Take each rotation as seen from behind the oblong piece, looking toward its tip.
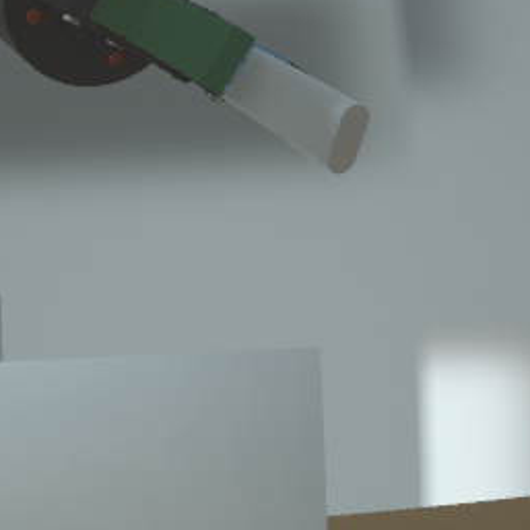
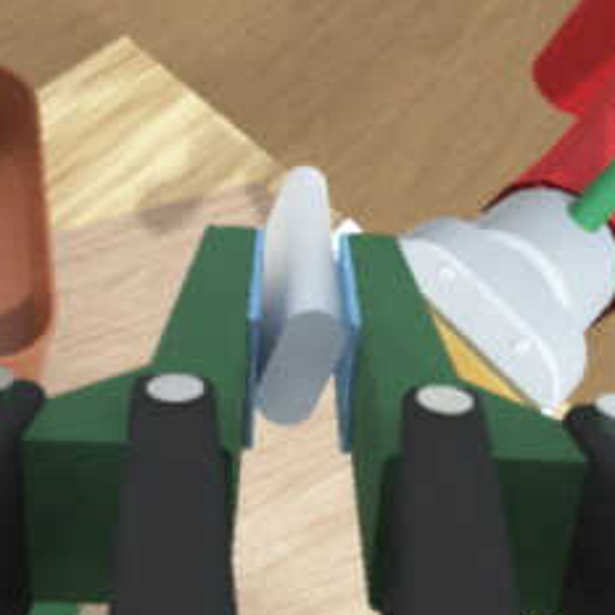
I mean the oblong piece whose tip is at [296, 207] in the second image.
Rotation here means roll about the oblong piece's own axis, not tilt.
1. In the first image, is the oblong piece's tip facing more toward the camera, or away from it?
toward

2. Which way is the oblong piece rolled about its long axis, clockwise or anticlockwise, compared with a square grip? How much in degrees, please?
19° clockwise
